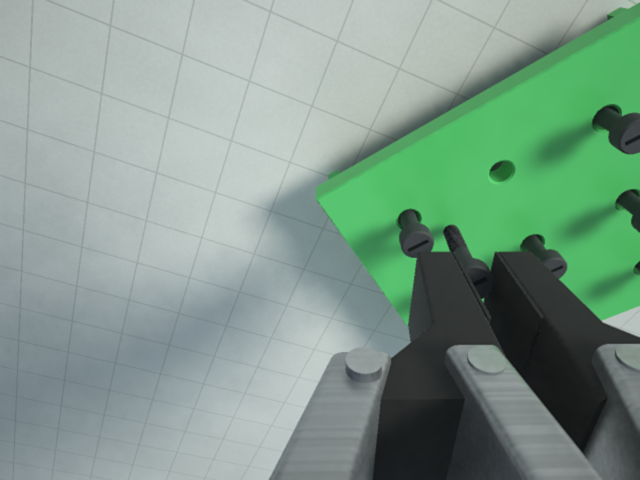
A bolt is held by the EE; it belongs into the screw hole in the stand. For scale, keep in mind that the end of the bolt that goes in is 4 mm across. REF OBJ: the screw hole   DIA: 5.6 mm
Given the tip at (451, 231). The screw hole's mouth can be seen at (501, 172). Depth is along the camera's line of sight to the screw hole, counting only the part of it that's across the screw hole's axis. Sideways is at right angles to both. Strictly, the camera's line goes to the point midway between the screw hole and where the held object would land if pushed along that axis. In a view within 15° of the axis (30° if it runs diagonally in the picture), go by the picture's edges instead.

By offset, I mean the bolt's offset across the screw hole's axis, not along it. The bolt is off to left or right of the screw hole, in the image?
Left
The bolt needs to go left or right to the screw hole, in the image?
Right
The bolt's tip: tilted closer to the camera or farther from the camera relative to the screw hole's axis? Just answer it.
Farther
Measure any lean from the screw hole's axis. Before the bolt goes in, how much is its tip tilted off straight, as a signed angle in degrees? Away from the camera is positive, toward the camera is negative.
+15°
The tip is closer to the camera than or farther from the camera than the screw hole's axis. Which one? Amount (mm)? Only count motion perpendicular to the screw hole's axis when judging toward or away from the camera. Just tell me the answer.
Farther, 6.0 mm
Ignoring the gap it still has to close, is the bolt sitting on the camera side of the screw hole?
No
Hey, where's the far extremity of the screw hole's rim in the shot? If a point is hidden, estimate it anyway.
(506, 180)
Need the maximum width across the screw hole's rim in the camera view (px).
25 px
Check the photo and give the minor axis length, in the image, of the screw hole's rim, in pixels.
20 px
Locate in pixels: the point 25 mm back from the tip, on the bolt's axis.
(469, 274)
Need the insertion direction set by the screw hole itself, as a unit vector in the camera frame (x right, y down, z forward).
[-0.02, -0.56, 0.83]
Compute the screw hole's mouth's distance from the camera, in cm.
11.4 cm
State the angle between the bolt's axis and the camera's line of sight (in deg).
21°
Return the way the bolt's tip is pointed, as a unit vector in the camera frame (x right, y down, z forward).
[0.11, -0.36, 0.93]
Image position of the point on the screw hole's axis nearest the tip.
(504, 176)
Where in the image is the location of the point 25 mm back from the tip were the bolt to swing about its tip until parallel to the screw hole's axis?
(482, 297)
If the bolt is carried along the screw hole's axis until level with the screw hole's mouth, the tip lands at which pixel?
(448, 226)
